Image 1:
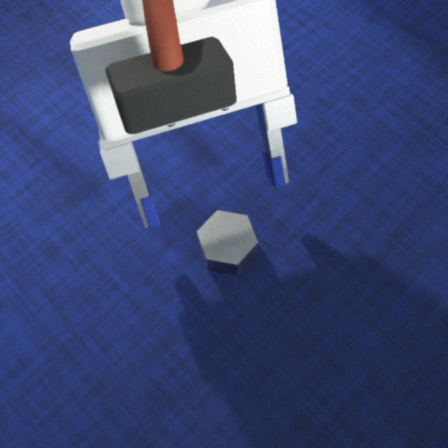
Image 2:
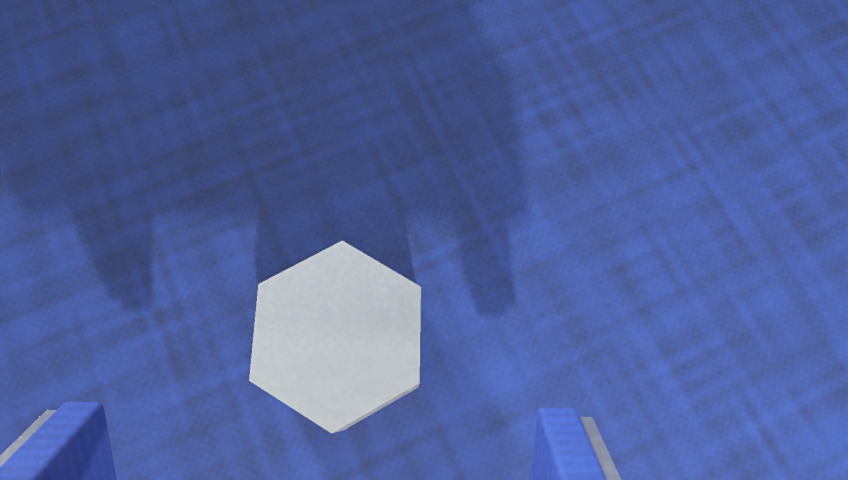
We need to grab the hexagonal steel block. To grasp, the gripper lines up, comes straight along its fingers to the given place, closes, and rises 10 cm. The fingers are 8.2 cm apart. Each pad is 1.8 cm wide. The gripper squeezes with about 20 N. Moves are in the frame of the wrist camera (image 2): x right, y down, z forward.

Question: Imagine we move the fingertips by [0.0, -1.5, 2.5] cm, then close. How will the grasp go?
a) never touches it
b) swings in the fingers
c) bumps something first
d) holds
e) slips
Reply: d

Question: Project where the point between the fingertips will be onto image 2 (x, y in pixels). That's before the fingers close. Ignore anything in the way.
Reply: [342, 348]

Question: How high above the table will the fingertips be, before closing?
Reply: 1.6 cm

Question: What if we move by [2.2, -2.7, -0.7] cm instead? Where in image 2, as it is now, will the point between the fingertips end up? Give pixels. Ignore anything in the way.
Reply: [439, 317]
